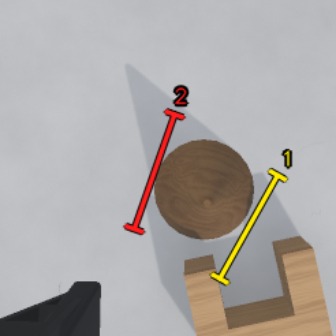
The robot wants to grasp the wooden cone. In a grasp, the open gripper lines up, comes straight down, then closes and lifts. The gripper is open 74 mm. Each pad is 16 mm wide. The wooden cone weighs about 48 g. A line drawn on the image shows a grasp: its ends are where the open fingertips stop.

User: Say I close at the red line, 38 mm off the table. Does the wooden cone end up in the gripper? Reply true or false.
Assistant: false
